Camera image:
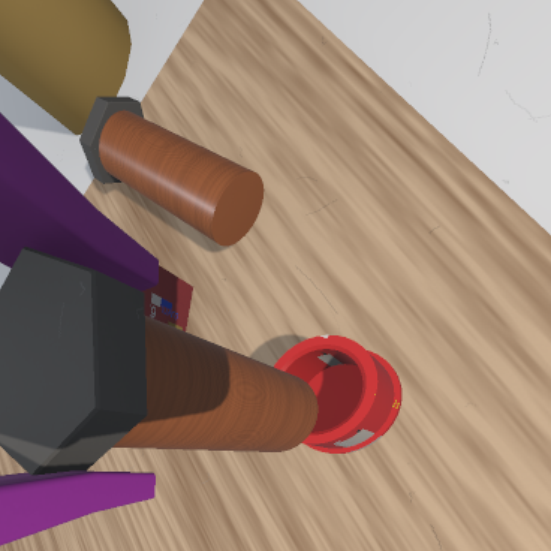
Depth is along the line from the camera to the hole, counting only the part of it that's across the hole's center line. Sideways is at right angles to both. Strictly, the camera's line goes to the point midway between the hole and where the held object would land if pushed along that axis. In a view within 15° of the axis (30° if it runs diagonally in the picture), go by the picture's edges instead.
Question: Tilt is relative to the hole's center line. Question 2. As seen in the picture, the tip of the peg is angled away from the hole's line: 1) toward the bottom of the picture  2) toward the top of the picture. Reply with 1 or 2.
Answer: 2
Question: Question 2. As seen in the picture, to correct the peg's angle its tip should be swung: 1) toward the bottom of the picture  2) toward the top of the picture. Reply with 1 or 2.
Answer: 1
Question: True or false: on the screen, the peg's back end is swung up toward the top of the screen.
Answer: False
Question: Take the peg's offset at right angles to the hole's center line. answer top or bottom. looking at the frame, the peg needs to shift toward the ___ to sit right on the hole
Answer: top
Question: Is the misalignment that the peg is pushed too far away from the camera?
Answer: Yes
